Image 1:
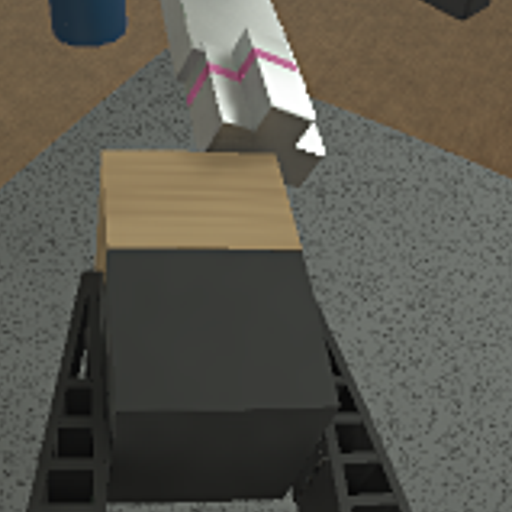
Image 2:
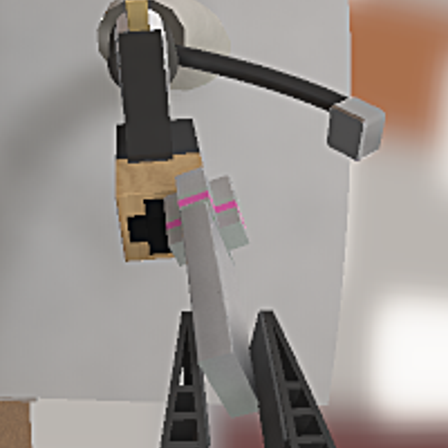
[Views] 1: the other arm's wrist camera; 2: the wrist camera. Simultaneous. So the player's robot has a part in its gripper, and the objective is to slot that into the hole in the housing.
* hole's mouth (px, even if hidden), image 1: (179, 212)
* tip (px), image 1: (263, 156)
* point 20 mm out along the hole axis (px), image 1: (169, 145)
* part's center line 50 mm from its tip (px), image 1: (222, 18)
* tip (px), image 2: (200, 195)
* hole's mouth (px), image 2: (164, 227)
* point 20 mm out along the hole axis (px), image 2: (167, 264)
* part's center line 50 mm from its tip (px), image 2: (219, 302)
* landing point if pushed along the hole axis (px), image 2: (199, 191)
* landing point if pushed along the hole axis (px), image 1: (266, 164)
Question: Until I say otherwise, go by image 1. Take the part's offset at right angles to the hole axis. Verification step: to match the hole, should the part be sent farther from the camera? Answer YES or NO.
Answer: YES
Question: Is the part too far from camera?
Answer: No
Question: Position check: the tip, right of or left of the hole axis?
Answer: right
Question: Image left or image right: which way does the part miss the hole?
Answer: Image right
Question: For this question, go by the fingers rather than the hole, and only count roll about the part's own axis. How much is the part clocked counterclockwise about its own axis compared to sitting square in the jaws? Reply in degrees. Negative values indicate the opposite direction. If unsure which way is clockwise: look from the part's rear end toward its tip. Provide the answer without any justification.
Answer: 24
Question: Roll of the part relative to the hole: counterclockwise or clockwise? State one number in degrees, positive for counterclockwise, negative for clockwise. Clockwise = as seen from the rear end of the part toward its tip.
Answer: 19
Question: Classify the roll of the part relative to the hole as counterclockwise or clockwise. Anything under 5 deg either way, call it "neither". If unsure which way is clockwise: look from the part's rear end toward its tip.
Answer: counterclockwise
